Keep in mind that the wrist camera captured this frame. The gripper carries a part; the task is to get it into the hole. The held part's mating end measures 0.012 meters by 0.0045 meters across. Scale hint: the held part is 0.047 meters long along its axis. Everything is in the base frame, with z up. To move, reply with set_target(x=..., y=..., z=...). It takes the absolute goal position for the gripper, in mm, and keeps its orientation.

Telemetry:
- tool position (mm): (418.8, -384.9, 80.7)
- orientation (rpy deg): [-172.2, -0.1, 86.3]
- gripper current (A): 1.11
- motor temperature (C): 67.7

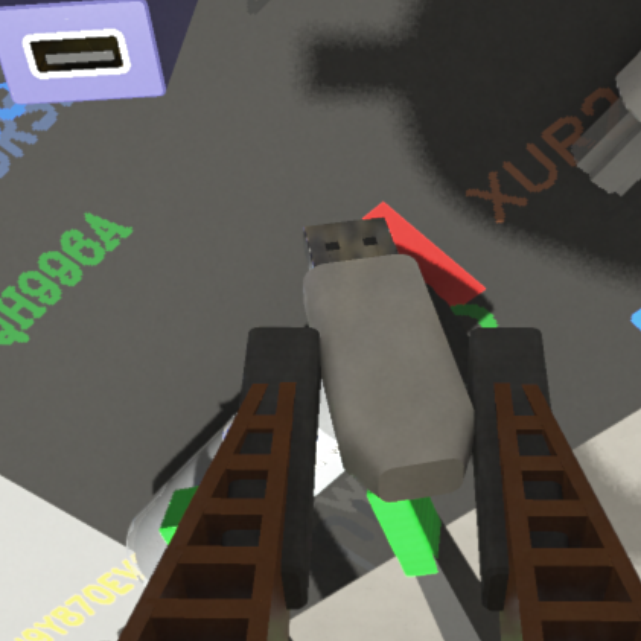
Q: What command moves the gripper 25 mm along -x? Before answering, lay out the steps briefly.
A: Now at (418.8, -384.9, 80.7)
Move by (-25.0, 0.0, 0.0)
x: 418.8 - 25.0 = 393.8
y: -384.9 + 0.0 = -384.9
z: 80.7 + 0.0 = 80.7
Final answer: set_target(x=393.8, y=-384.9, z=80.7)

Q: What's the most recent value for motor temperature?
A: 67.7 C
